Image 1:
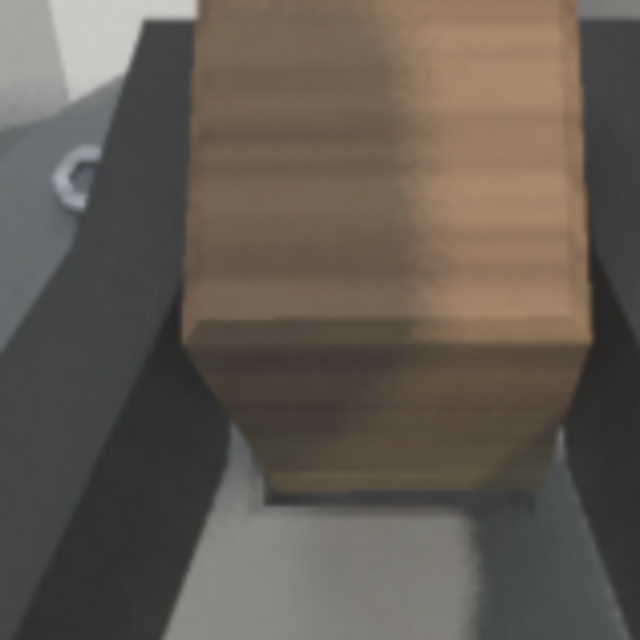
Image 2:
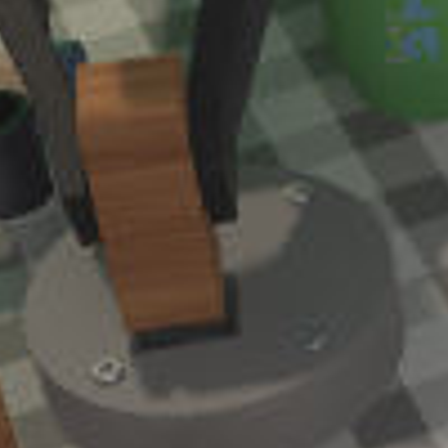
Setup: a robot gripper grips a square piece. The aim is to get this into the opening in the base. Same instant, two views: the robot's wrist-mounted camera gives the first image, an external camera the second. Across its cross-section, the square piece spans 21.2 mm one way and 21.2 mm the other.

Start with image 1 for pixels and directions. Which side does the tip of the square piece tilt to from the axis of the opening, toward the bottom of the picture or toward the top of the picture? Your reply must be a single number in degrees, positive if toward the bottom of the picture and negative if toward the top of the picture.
-2

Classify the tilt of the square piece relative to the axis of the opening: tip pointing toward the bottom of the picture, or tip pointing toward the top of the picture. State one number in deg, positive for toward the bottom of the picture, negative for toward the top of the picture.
-2

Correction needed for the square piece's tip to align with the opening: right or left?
left

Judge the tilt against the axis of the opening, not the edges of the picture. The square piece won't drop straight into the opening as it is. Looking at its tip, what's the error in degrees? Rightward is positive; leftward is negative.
+2°

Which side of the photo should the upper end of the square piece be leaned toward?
The right.

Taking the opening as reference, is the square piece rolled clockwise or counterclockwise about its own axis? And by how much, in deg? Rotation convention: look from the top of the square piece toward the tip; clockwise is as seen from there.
0°
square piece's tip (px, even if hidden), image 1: [409, 364]
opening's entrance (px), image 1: [391, 376]
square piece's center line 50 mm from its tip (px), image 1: [388, 171]
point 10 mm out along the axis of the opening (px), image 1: [391, 345]
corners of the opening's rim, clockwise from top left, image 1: [269, 255], [514, 255], [521, 503], [261, 503]
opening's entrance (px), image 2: [184, 308]
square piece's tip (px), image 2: [174, 297]
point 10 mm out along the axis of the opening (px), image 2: [175, 273]
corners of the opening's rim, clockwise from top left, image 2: [134, 284], [232, 268], [236, 333], [135, 350]
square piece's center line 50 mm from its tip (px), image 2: [132, 103]
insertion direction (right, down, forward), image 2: [0.13, 0.74, 0.67]
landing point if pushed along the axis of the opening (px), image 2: [178, 310]
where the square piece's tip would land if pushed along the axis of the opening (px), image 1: [409, 374]

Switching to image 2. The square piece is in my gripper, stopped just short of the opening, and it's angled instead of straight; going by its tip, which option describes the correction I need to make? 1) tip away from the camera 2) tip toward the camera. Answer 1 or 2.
1

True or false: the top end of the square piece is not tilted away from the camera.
False
